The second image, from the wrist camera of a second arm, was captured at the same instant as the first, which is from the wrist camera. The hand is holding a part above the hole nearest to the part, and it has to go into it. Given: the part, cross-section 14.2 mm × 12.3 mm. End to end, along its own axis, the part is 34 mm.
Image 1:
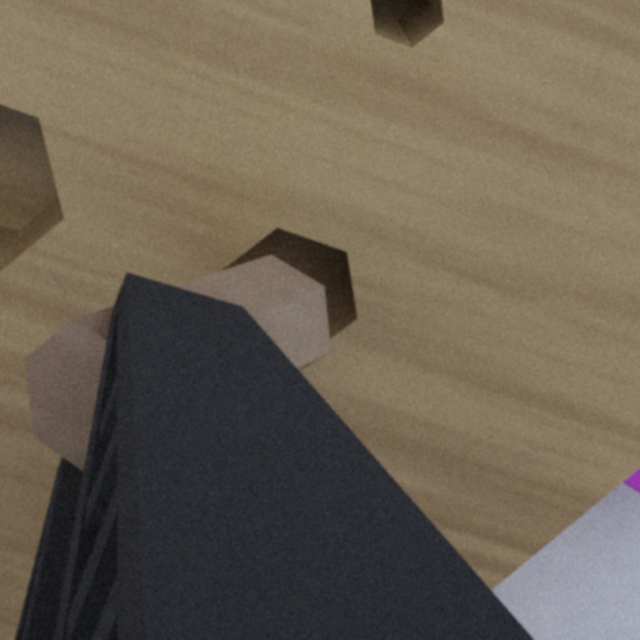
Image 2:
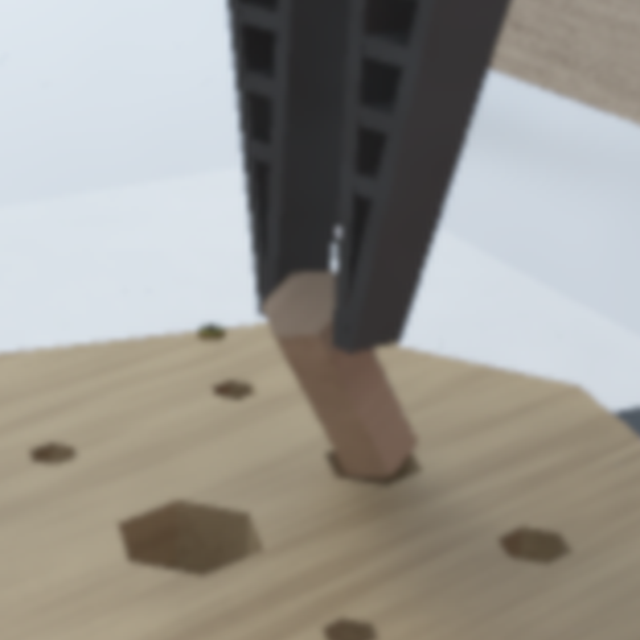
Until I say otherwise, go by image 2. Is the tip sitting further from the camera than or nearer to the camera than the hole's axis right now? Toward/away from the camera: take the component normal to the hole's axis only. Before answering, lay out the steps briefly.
Image 2: tip at (377, 444), hole at (373, 462)
Image 1: tip at (277, 318), hole at (289, 295)
Let g be the gap along the axis, d the offset away from image 2's camera, and s the offset to the right in image 2
s ≈ 0.5 mm
In image 2 it looks 2.7 mm out along the axis: 0.89 g + 0.45 d = 2.7
In image 1 it looks -1.3 mm across the axis (right is positive): 0.93 d + 0.38 s = -1.3
Solving: g = 3.8 mm, d = -1.6 mm
So: Nearer
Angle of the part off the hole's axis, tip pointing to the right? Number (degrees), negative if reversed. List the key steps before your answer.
Tip at (377, 444)
30 mm back along its center line: (312, 319)
If it were straight, that would be at (386, 266)
The difference has a component of 69.4 px to the left
At about 6.57 px/mm, that's 69.4 / 6.57 = 10.6 mm
Its rear end leans asin(10.6 / 30) = 21° that way, so its tip points to the right
So: 21
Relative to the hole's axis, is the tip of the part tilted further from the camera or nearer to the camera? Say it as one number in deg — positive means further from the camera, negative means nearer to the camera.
24
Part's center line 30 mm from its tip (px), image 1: (109, 389)
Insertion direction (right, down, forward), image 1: [0.01, -0.36, 0.93]
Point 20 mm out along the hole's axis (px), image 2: (379, 345)
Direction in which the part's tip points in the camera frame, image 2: [0.34, 0.73, 0.59]
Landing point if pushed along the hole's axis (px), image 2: (376, 466)
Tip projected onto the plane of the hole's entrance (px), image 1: (277, 304)
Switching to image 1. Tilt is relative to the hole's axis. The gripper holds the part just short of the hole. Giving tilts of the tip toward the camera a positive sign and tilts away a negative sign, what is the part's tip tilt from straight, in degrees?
-12°
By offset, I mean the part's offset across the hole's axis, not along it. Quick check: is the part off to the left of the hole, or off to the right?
It's off to the left.
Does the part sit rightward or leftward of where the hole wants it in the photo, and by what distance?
Leftward, 1.3 mm
